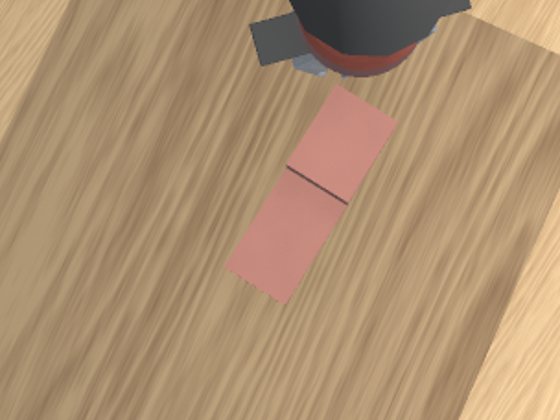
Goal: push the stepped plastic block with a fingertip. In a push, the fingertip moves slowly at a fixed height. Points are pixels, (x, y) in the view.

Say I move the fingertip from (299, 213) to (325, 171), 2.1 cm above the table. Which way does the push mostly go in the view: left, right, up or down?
up

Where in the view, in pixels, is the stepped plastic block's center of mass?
(320, 180)

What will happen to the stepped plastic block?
It slides along with almost no turn.
